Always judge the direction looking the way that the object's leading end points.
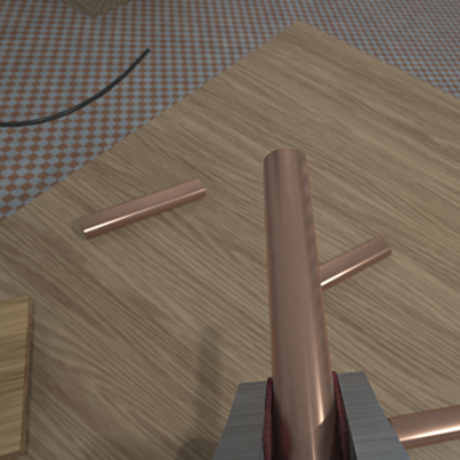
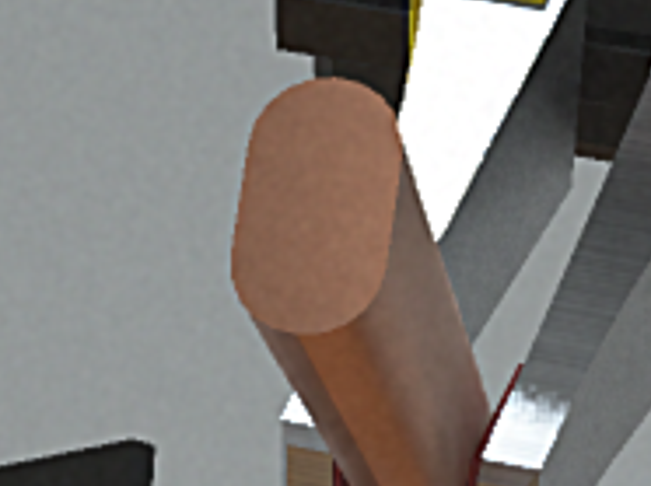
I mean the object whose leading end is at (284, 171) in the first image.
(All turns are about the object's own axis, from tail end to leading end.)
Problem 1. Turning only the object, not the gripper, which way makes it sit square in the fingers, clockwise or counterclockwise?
Counterclockwise
